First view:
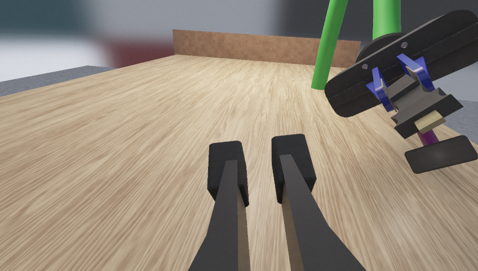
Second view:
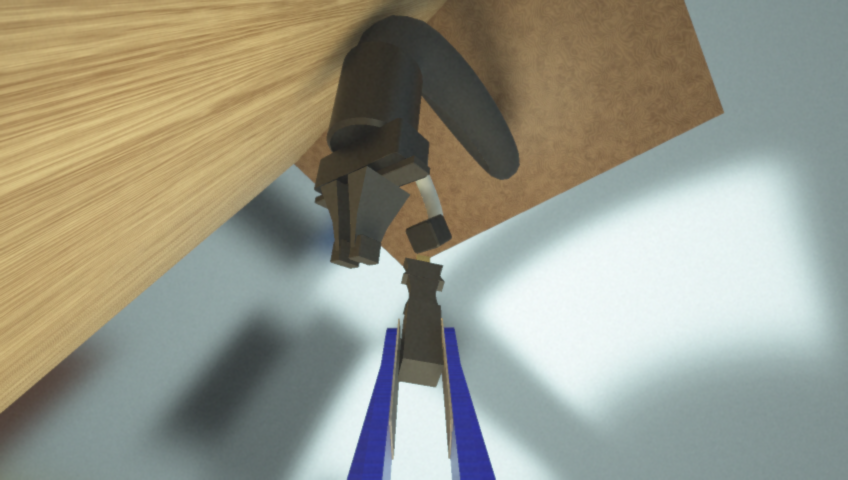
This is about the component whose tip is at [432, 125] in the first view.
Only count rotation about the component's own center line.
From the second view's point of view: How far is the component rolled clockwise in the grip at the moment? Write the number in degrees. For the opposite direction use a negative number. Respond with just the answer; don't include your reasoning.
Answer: 12.6

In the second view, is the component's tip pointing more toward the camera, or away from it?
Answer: Away
